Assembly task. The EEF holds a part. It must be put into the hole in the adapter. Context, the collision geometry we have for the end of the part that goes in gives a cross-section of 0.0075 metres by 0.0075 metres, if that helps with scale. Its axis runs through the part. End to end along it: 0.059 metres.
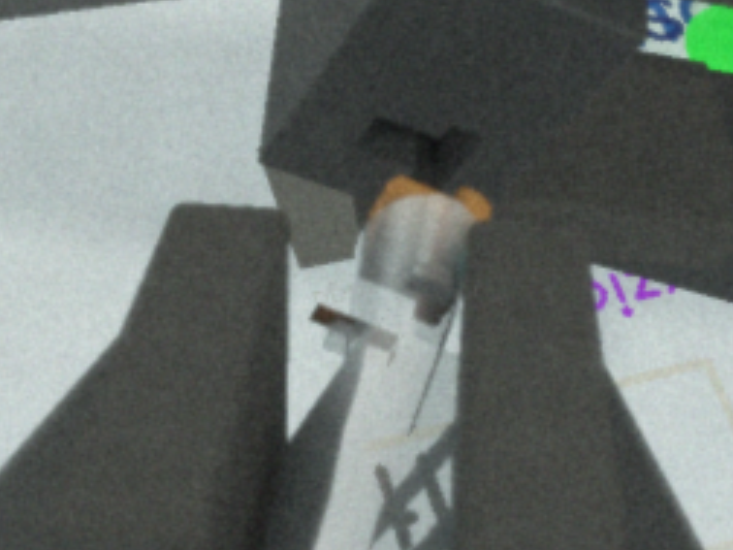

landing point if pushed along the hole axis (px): (433, 122)
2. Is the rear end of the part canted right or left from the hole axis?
left
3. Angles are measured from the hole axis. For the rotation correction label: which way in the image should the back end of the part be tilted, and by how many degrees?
Right, 7°
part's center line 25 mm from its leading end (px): (363, 474)
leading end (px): (428, 202)
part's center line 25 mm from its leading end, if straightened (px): (409, 503)
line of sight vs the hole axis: 52°
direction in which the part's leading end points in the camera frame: [0.16, -0.76, 0.63]
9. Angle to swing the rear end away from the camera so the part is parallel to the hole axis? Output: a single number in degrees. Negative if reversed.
7
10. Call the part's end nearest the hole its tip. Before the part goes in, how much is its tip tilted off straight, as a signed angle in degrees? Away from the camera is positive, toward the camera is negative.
+7°
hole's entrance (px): (413, 148)
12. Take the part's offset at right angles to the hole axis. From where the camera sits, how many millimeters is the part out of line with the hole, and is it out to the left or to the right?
1.4 mm, to the right
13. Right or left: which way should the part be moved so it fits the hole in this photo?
left
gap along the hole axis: 0.0077 m
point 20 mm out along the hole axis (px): (398, 365)
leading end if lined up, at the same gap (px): (408, 227)
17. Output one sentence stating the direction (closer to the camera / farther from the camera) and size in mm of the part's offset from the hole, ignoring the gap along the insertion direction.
The part is 3.5 mm closer to the camera.
